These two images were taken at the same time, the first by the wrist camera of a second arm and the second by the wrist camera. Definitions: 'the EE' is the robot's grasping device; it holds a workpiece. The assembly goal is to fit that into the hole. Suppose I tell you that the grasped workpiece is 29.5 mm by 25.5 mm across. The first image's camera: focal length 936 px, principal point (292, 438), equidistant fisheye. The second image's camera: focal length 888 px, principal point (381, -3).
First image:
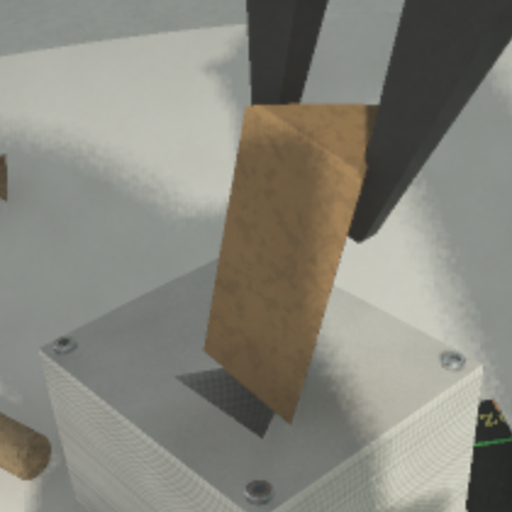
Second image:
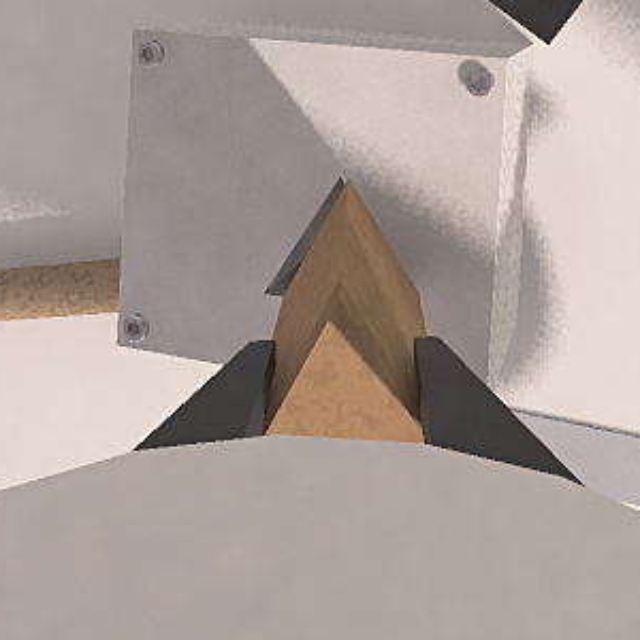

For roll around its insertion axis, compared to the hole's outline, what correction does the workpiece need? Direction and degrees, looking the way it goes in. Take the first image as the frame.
Clockwise 5°

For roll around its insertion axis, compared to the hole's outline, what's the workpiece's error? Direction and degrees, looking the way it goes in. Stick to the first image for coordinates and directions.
Counterclockwise 5°

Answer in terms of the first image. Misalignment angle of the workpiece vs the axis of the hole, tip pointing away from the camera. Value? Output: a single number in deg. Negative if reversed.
12

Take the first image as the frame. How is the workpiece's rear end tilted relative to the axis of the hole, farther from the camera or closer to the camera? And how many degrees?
Closer, 12°

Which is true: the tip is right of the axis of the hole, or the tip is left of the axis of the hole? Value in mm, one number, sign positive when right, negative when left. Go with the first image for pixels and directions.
6

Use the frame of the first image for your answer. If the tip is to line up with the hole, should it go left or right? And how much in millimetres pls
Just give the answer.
Left, 6 mm

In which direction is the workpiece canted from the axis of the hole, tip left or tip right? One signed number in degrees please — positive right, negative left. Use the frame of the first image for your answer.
-11

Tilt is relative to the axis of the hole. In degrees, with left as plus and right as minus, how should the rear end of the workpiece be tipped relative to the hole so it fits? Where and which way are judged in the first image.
+11°

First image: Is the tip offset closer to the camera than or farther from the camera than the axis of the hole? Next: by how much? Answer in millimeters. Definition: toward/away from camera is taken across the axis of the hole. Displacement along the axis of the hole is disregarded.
Closer, 1 mm

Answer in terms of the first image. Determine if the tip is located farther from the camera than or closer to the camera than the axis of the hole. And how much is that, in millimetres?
Closer, 1 mm
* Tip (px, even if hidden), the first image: (269, 373)
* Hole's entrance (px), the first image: (246, 388)
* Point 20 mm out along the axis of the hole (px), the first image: (240, 321)
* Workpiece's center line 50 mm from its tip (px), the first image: (309, 214)
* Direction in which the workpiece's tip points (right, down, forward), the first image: [-0.18, 0.60, 0.78]
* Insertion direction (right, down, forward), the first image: [0.03, 0.75, 0.66]
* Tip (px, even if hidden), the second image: (350, 254)
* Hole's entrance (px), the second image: (335, 262)
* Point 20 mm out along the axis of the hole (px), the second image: (304, 291)
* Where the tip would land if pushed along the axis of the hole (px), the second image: (357, 248)
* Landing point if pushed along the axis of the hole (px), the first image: (270, 389)

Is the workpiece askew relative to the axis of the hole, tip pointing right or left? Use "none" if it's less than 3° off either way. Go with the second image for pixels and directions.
Left

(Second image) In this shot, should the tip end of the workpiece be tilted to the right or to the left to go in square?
It should be tilted to the right.
